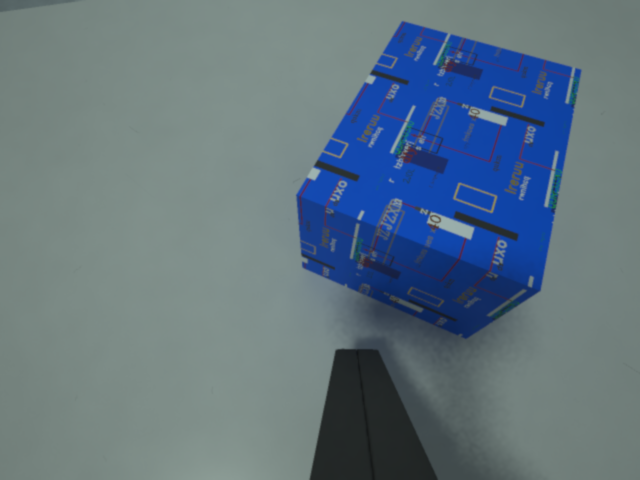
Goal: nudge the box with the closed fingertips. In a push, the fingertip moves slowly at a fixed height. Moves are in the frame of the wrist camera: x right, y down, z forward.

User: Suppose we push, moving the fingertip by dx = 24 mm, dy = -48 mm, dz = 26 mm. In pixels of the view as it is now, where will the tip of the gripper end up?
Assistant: (409, 219)

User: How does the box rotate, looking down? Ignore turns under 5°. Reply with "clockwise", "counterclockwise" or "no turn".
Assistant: no turn
